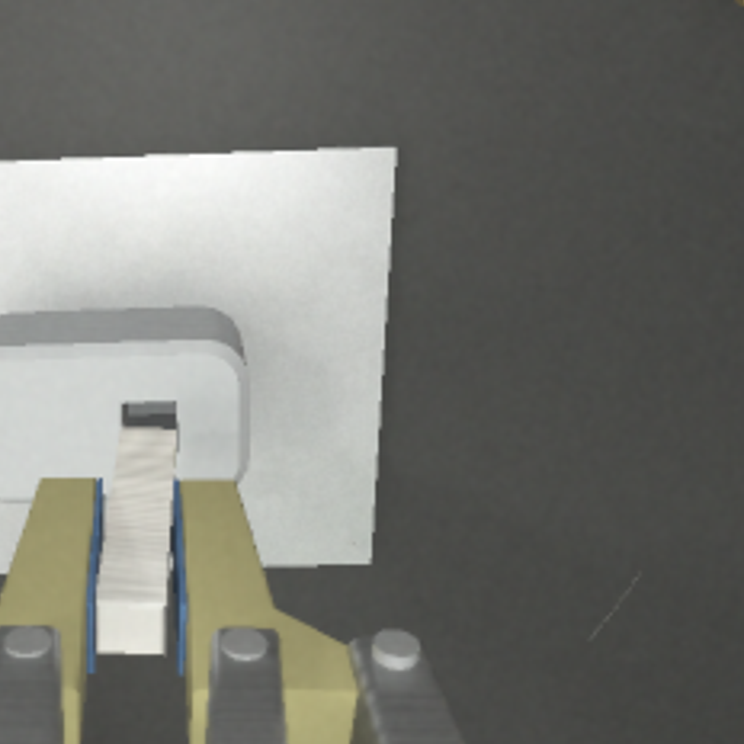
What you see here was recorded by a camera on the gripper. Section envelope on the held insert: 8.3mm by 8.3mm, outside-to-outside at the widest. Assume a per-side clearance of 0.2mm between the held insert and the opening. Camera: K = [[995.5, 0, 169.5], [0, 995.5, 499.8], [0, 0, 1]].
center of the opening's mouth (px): (150, 428)
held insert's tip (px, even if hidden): (148, 450)
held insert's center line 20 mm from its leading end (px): (140, 531)
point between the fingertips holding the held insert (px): (138, 509)
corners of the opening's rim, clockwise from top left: (121, 403), (176, 402), (178, 452), (124, 454)
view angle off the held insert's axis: 33°
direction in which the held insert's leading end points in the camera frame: [0.04, -0.58, 0.81]
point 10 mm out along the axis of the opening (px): (148, 453)
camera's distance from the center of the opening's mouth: 15.9 cm
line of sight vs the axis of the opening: 22°
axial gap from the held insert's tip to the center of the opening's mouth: 10 mm
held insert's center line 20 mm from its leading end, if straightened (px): (145, 510)
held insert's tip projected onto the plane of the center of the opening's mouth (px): (149, 424)
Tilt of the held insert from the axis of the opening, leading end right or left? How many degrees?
1° right
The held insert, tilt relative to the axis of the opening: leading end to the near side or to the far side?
near side
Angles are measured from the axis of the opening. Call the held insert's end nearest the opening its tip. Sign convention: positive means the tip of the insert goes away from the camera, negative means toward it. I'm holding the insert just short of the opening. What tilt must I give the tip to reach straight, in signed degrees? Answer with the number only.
9
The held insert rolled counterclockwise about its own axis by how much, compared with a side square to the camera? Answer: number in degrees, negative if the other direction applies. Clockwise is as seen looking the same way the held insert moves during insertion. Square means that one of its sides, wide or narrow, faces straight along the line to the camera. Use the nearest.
4
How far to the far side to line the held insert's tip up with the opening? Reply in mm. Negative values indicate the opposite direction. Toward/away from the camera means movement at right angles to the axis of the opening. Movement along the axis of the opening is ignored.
1
